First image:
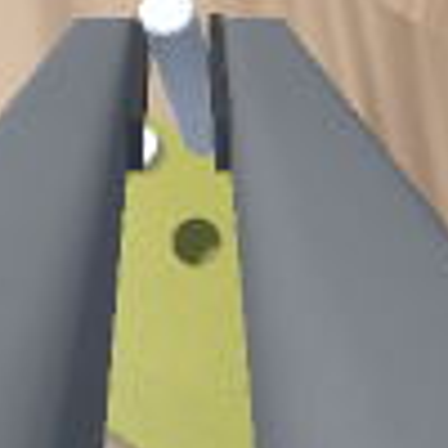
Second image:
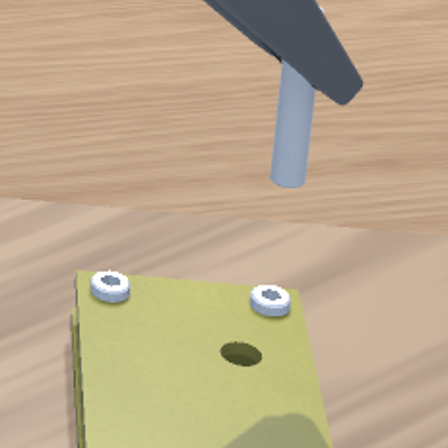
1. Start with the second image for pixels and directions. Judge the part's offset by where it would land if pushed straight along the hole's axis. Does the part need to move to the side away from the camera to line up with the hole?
Yes
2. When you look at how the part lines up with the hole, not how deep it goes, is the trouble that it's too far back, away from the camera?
No
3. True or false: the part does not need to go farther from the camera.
False
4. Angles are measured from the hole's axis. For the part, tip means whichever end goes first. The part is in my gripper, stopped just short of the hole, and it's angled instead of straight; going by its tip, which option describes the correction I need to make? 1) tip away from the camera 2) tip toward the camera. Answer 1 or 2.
1
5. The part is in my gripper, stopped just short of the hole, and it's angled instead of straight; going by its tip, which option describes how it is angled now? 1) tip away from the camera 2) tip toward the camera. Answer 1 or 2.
2
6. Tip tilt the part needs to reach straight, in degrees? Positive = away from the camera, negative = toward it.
+4°
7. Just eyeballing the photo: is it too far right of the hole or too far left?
It's too far right.
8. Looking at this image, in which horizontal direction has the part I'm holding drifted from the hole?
To the right.
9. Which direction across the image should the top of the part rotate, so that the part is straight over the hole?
Right
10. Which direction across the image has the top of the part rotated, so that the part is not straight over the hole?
Left
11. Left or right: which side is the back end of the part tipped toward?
Left
